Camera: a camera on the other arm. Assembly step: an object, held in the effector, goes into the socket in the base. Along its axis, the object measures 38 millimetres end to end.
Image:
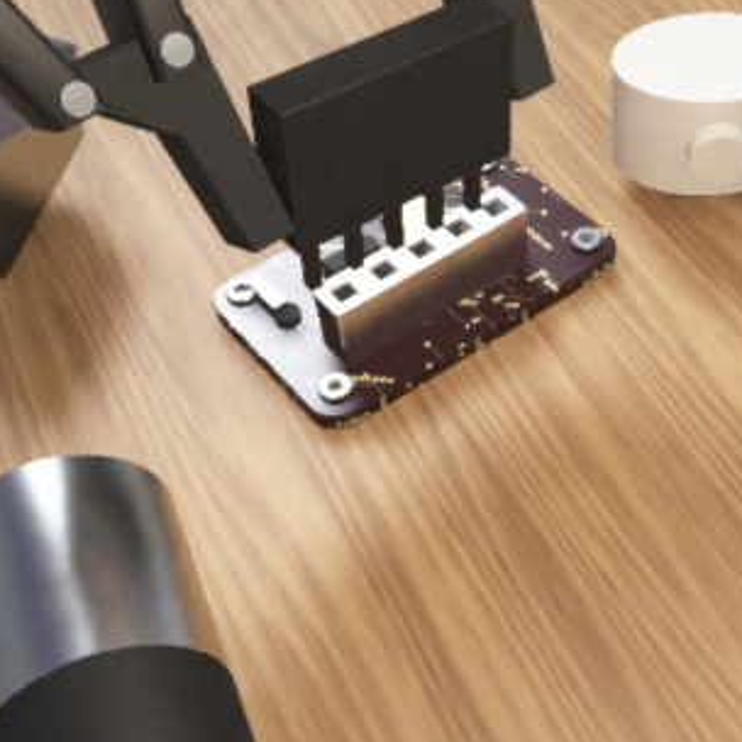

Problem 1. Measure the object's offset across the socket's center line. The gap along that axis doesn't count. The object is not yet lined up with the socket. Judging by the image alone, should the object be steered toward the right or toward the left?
Toward the right

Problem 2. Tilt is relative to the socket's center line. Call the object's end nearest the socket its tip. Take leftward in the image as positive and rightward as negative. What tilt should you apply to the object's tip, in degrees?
-4°

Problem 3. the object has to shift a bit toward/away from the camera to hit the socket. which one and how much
away, 5 mm
